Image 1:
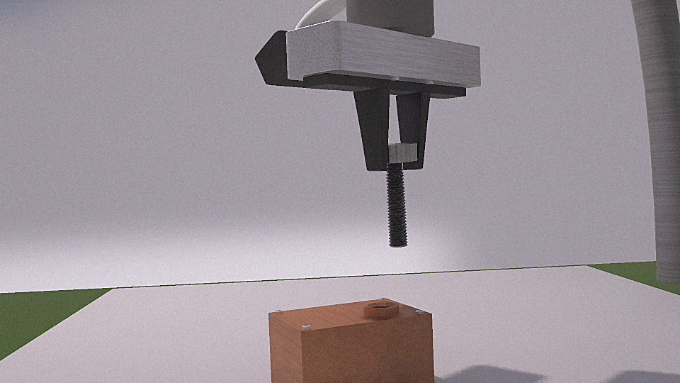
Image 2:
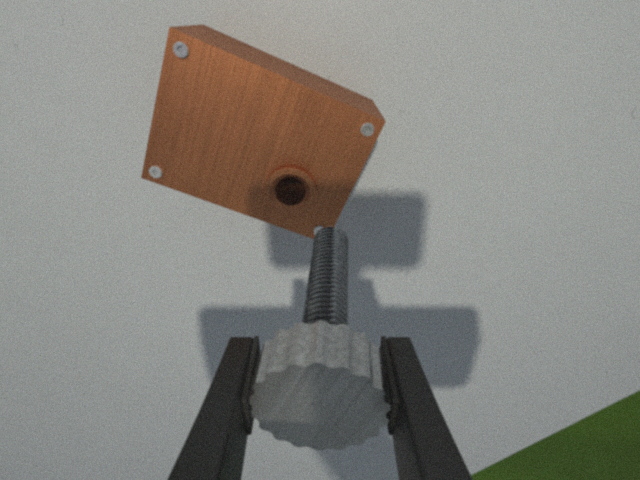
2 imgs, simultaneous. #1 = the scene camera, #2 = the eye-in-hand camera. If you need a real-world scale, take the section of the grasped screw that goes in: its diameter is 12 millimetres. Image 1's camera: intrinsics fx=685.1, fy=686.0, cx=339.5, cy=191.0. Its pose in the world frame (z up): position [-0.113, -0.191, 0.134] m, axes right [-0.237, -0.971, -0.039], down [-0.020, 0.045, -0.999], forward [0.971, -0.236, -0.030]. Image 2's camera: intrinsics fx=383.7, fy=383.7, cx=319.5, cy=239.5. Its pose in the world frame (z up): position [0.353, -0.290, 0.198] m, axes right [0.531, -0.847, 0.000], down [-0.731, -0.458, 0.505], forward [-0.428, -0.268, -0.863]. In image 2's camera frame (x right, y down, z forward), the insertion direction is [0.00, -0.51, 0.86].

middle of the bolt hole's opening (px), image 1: x=381, y=305
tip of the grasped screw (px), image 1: x=398, y=245
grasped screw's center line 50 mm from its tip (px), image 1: x=394, y=167
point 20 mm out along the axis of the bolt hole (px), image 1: x=380, y=272
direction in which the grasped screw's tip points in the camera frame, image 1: [0.06, 0.99, 0.10]
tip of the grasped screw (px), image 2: x=330, y=240
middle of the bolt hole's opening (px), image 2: x=290, y=193
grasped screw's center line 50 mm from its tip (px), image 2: x=322, y=355
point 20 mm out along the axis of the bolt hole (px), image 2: x=286, y=214
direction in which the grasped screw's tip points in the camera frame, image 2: [0.06, -0.53, 0.84]
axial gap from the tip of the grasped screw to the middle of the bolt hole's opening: 35.1 mm
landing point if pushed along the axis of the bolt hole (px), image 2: x=328, y=198
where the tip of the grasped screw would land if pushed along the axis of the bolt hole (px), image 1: x=400, y=301

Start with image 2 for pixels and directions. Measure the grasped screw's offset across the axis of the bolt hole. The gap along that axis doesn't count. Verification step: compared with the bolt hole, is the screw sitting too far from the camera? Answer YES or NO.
YES

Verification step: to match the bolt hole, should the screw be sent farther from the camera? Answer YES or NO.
NO

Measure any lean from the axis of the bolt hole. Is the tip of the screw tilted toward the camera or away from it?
toward

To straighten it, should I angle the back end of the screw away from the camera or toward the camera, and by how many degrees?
Toward the camera, 2 degrees

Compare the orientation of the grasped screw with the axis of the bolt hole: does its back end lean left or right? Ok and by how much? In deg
left, 3 degrees

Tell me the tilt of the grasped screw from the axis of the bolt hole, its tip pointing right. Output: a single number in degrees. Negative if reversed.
+3

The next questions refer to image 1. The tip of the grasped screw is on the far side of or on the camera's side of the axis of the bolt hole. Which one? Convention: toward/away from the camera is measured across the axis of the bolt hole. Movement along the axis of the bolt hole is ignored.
far side

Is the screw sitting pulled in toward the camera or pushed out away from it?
Pushed out away from the camera, 11.1 mm.
